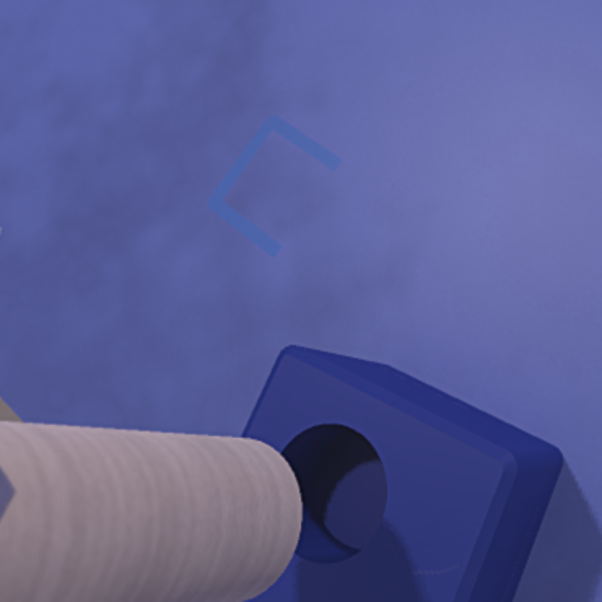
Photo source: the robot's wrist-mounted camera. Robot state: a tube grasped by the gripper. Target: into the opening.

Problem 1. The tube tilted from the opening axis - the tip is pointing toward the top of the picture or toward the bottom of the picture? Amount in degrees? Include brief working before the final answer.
Tip at [234, 517]
30 mm back along its center line: [44, 535]
If it were straight, that would be at [46, 551]
The difference has a component of 16.3 px toward the top of the picture
At about 13.85 px/mm, that's 16.3 / 13.85 = 1.2 mm
Its rear end leans asin(1.2 / 30) = 2° that way, so its tip points toward the bottom of the picture
=> 2° down
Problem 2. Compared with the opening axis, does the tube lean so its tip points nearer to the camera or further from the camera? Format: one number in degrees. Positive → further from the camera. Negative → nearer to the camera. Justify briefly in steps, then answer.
Tip at [234, 517]
30 mm back along its center line: [44, 535]
If it were straight, that would be at [46, 551]
The difference has a component of 3.1 px further from the camera
At about 10.8 px/mm, that's 3.1 / 10.8 = 0.3 mm
Its rear end leans asin(0.3 / 30) = 1° that way, so its tip points nearer to the camera
=> -1
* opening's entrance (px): [326, 491]
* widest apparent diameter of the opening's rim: 141 px
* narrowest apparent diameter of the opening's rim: 117 px
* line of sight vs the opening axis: 24°
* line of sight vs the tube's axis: 30°
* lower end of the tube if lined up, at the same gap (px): [230, 506]
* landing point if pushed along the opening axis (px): [329, 500]
